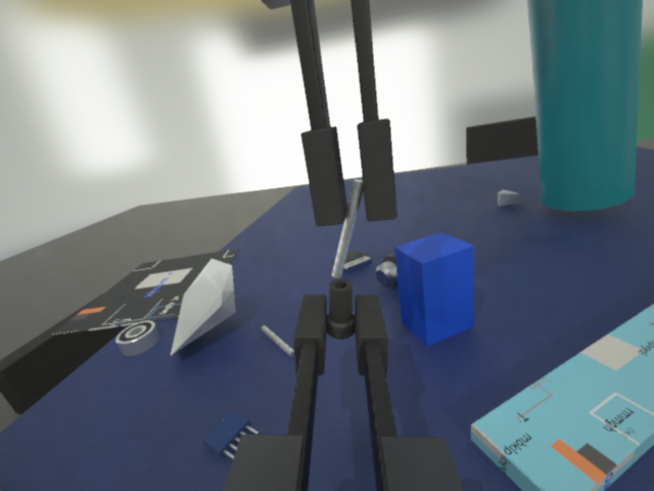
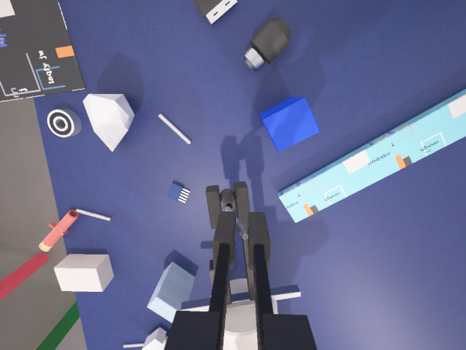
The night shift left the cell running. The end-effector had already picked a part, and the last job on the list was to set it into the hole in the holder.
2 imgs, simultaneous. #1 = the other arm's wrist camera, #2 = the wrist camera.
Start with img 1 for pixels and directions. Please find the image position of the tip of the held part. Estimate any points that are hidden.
[336, 276]
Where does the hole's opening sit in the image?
[340, 284]
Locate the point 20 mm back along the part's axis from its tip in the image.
[347, 232]
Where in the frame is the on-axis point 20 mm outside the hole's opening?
[340, 241]
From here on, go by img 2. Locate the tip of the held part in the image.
[227, 208]
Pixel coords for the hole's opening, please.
[229, 206]
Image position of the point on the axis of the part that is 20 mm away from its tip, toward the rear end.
[235, 220]
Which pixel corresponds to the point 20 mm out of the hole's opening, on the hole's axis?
[231, 218]
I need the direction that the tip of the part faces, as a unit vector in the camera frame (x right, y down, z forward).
[-0.30, -0.29, 0.91]
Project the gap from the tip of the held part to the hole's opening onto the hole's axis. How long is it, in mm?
3.9 mm
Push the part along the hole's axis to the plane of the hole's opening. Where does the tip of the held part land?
[226, 206]
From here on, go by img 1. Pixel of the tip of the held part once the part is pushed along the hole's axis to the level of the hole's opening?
[336, 284]
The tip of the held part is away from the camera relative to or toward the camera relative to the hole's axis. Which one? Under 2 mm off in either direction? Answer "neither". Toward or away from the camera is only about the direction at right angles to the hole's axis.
neither
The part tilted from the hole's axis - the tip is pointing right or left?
Left
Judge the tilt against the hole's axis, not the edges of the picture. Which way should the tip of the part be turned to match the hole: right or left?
Right
